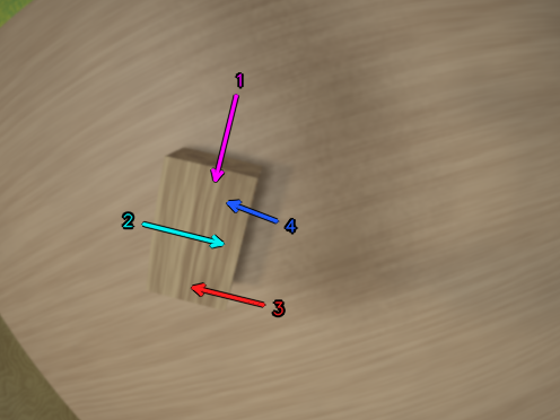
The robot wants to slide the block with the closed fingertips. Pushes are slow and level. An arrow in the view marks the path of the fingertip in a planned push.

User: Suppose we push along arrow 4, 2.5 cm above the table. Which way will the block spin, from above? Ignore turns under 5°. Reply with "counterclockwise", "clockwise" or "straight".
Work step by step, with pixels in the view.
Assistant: The push goes from (276, 221) to (229, 203).
In the view, it goes mostly left.
The center of mass is at (202, 227).
The push's line passes above the center of mass.
Pushing left, above the center of mass, turns it counterclockwise.
Answer: counterclockwise
